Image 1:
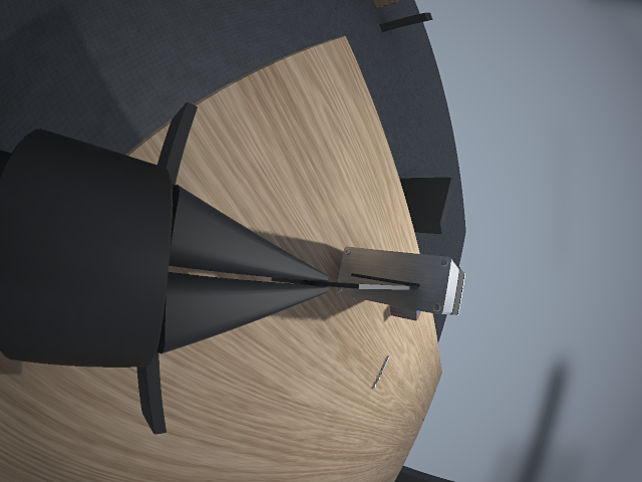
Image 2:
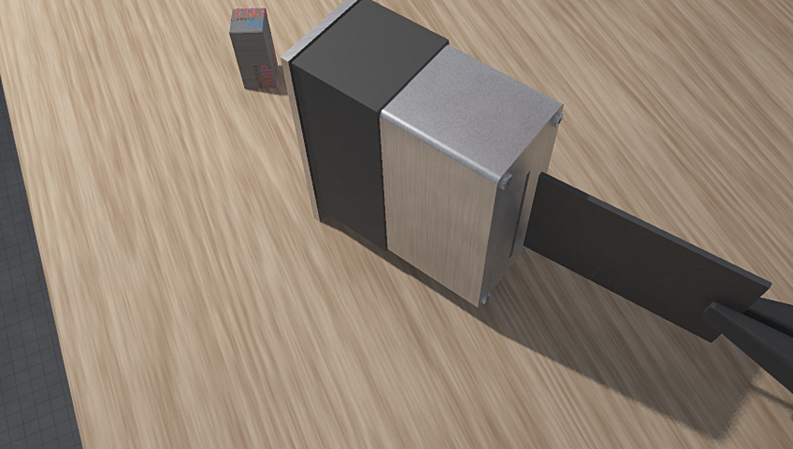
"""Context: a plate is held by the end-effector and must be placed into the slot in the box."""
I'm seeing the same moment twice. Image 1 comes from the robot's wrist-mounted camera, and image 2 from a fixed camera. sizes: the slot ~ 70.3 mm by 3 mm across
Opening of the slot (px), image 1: (383, 279)
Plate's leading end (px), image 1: (381, 286)
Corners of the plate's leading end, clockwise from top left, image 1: (349, 283), (417, 286), (417, 289), (349, 285)
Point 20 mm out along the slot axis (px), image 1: (374, 277)
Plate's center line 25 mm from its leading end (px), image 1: (367, 285)
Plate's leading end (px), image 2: (531, 211)
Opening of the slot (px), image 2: (518, 218)
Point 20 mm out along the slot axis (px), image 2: (556, 240)
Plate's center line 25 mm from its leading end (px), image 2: (581, 236)
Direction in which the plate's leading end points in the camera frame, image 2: [-0.85, -0.45, 0.28]
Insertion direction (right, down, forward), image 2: [-0.79, -0.50, 0.34]
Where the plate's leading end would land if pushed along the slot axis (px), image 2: (526, 208)
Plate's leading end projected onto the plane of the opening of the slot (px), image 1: (382, 286)
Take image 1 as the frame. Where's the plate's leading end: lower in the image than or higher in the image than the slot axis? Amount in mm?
6 mm lower
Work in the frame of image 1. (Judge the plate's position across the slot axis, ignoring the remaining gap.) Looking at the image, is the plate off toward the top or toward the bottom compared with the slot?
It's off toward the bottom of the image.
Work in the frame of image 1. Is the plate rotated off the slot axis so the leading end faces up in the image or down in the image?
Up
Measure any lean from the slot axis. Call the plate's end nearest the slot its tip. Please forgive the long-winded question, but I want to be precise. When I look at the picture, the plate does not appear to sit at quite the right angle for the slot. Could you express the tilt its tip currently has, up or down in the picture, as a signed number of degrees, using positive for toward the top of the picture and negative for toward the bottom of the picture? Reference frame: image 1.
+5°
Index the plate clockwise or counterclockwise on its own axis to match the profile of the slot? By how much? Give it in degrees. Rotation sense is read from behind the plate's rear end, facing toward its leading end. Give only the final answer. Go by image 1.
6° clockwise
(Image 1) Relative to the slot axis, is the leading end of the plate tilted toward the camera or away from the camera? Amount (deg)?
1° toward
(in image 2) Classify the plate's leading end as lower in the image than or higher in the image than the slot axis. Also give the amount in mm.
5 mm higher
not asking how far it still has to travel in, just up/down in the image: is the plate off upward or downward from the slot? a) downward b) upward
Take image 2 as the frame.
b
